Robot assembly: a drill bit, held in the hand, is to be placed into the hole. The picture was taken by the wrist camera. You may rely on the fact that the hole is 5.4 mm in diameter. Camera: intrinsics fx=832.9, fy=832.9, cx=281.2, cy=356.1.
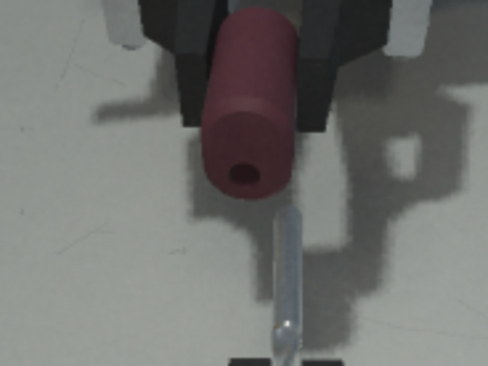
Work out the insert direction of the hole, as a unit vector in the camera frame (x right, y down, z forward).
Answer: [0.06, -0.80, 0.60]
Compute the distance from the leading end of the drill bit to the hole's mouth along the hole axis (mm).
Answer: 11
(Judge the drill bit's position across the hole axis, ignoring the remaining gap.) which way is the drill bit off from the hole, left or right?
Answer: right
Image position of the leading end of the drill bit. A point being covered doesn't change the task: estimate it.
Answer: (288, 213)
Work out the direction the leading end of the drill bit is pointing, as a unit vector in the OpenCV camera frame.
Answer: [0.02, -0.77, 0.64]
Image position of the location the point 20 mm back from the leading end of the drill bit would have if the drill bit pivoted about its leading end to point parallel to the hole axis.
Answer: (281, 309)
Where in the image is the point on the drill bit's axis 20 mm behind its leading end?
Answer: (287, 305)
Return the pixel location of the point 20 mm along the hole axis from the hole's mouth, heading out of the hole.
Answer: (233, 262)
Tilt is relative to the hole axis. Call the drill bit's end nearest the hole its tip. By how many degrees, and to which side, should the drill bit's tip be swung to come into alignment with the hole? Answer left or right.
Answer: 2 degrees, right
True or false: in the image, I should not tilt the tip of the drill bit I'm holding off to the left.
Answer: True
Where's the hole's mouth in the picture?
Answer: (244, 175)
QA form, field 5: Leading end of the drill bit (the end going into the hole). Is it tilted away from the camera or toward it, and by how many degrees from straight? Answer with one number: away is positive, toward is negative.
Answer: 3°
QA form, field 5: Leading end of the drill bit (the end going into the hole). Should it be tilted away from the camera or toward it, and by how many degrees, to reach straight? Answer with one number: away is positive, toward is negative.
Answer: -3°
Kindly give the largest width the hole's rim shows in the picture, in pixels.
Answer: 32
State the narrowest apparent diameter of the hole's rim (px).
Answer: 24
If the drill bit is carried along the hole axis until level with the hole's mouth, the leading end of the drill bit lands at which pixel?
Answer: (292, 169)
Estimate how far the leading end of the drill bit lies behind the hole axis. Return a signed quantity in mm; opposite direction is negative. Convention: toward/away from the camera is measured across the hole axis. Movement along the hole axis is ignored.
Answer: -2
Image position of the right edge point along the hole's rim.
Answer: (260, 177)
